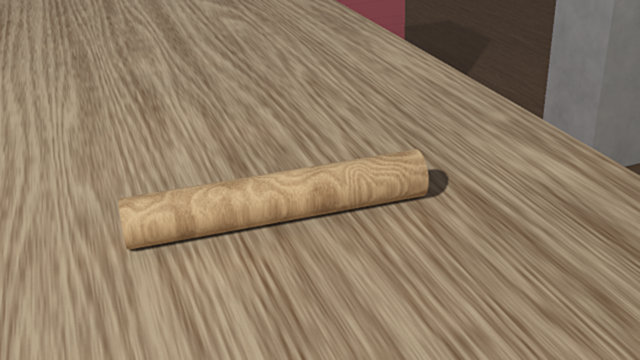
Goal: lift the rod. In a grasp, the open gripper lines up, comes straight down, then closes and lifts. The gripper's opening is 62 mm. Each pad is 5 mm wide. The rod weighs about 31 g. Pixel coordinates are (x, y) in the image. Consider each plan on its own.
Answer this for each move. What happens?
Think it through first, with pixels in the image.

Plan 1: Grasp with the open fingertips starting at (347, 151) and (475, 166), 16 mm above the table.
Way in: clear.
The fingers overlap it by 6 mm from their tips.
They meet a corner or a slope.
That's too steep for friction to hold.
Answer: It slips out as the fingers close.

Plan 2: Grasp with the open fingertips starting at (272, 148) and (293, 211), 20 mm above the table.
Way in: clear.
The fingers overlap it by 3 mm from their tips.
They meet a corner or a slope.
That's too steep for friction to hold.
Answer: It slips out of the fingers as they lift.
